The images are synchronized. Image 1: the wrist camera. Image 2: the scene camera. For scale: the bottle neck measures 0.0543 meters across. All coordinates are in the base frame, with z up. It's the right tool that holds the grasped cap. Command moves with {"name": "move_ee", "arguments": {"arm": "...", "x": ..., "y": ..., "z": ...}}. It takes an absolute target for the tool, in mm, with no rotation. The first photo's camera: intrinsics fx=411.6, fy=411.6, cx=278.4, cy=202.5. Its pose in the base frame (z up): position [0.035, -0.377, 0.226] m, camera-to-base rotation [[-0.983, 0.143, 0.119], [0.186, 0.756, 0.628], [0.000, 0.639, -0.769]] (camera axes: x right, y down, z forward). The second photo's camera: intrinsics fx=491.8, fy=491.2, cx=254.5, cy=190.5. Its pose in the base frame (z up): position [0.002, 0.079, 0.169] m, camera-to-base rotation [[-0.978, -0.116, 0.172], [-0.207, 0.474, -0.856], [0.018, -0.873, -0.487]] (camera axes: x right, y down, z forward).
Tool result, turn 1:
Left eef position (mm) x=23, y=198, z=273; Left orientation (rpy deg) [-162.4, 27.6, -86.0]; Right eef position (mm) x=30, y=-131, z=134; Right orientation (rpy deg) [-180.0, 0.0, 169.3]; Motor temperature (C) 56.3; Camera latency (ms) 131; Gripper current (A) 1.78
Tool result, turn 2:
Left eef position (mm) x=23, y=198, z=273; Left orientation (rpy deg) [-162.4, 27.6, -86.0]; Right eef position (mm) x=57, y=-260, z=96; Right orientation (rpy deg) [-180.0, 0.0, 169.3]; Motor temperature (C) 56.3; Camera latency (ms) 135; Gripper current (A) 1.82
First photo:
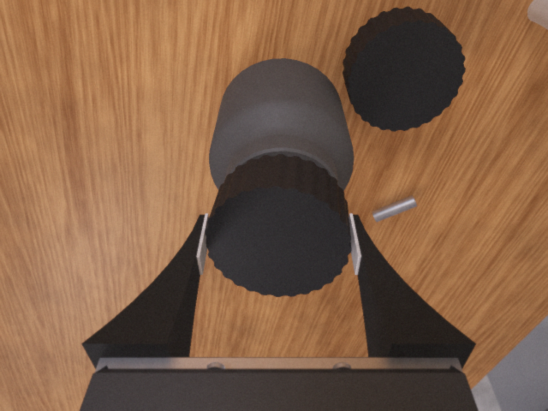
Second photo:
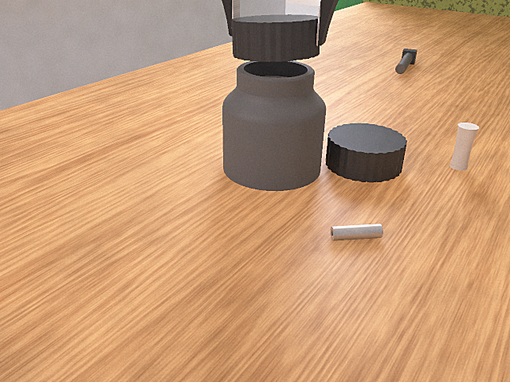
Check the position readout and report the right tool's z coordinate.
96 mm
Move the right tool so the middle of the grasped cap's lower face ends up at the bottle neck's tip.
{"name": "move_ee", "arguments": {"arm": "right", "x": 57, "y": -260, "z": 86}}
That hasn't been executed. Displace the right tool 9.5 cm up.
{"name": "move_ee", "arguments": {"arm": "right", "x": 57, "y": -260, "z": 191}}
